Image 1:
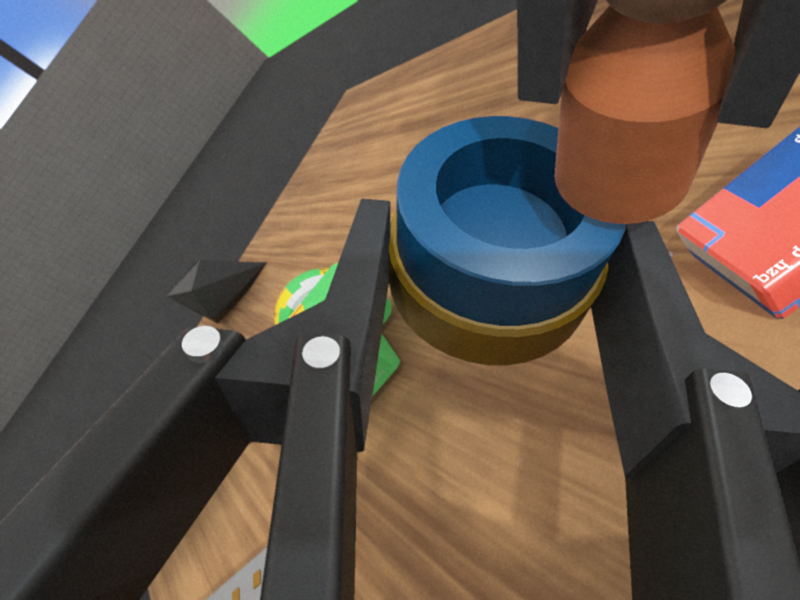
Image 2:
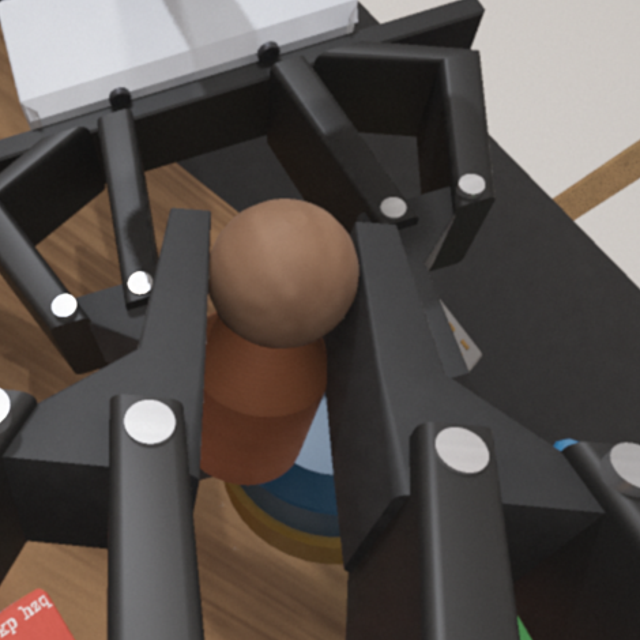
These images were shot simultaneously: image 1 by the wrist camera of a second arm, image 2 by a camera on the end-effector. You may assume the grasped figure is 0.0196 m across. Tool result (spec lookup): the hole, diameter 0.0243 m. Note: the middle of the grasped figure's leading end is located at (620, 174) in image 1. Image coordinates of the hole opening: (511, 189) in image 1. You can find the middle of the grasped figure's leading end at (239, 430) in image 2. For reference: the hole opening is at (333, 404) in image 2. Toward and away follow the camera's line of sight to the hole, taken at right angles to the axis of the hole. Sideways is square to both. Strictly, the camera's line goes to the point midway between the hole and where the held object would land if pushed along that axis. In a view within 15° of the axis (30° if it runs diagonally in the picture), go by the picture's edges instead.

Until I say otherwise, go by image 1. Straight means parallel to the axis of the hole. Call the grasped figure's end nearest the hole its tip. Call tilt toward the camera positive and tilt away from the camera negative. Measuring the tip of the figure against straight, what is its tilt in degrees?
-8°
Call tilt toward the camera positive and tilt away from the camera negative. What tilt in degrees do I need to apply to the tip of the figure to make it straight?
+8°
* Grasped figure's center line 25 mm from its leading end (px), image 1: (658, 20)
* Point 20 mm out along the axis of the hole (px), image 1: (542, 75)
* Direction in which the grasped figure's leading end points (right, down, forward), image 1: [0.21, 0.48, 0.85]
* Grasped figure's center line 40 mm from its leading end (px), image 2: (288, 245)
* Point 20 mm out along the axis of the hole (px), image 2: (343, 340)
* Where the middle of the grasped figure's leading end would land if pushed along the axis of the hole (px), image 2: (240, 439)
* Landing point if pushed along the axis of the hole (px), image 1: (612, 190)
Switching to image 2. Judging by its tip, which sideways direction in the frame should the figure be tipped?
Right
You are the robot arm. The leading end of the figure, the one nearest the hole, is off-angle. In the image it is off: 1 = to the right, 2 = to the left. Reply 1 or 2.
2
